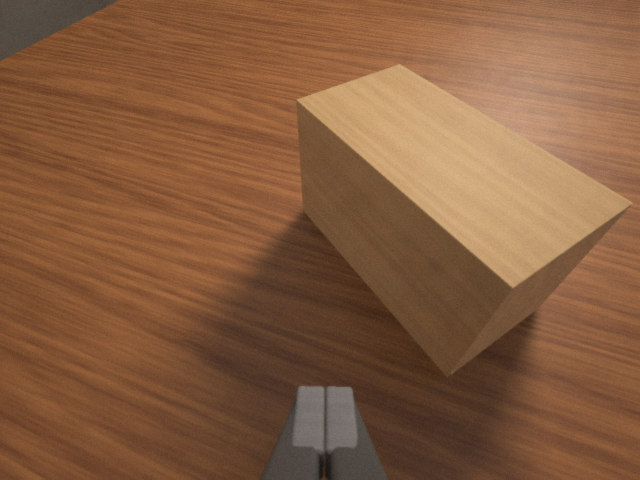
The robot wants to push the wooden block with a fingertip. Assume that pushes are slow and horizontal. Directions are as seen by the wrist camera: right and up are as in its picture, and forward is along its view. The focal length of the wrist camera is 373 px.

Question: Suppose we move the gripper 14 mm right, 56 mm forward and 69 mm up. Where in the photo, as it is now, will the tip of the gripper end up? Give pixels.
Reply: (356, 174)

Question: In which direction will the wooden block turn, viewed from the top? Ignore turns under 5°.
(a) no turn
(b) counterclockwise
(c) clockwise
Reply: c

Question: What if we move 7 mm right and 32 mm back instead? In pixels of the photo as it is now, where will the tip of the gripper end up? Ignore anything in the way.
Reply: (368, 476)
